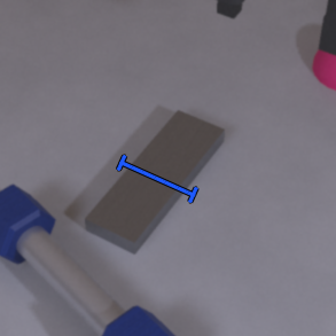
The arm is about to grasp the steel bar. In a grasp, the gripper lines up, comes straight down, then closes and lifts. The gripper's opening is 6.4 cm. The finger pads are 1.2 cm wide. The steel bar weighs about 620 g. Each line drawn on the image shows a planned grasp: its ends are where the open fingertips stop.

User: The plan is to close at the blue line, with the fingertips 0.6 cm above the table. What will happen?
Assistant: It's held firmly, and lifts cleanly.
